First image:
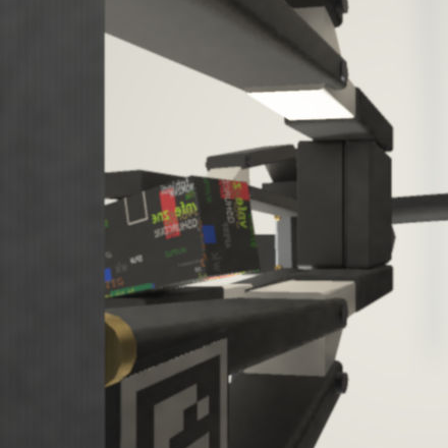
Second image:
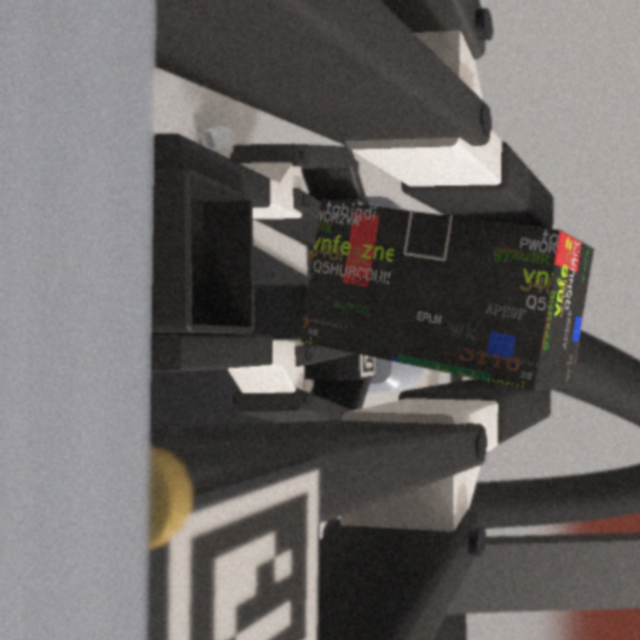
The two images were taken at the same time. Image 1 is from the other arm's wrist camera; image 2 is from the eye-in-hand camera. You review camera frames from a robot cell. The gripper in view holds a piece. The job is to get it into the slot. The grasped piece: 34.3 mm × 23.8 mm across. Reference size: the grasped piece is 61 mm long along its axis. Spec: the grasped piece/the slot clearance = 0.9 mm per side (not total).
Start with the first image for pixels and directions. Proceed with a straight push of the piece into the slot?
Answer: Not yet. Tilt the piece's tail end 11° toward the top of the picture and 16° nearer to the camera, pivoting on its leading end. Move the piece 6.1 mm toward the top of the picture and 4.7 mm nearer to the camera. Then slide it straight in.
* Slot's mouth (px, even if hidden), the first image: (314, 207)
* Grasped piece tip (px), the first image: (229, 225)
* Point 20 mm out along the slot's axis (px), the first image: (257, 207)
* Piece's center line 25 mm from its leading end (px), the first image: (181, 238)
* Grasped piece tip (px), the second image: (343, 276)
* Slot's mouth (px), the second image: (223, 257)
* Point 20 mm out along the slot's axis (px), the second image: (300, 256)
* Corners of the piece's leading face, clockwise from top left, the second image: (320, 198), (383, 219), (363, 342), (298, 341)
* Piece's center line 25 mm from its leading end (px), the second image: (428, 290)
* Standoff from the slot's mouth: 33.4 mm
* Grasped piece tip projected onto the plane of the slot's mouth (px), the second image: (212, 278)
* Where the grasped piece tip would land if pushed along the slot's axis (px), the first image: (319, 225)
